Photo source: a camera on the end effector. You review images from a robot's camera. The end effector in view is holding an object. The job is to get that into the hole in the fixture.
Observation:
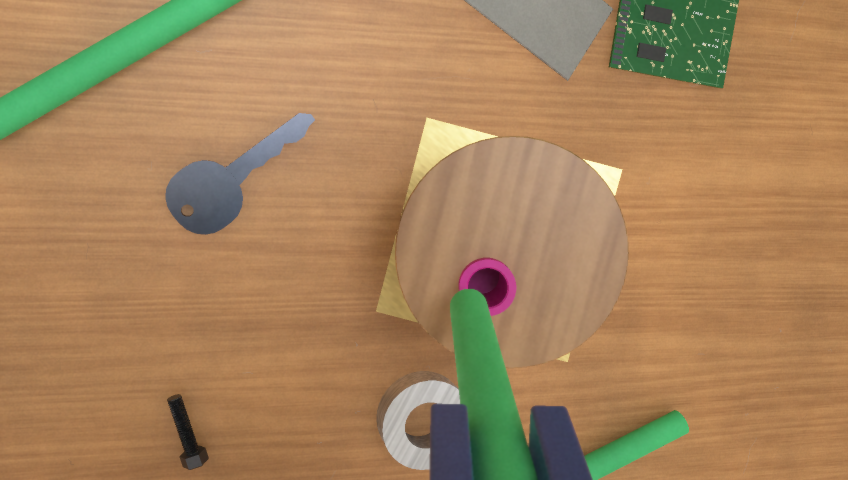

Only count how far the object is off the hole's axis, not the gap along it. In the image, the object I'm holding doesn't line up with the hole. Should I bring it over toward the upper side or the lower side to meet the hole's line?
upper

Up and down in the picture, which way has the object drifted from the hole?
Down

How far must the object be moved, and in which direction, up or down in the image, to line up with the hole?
4 mm up

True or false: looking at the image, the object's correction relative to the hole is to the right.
True

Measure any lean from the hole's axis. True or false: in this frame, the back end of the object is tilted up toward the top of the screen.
False
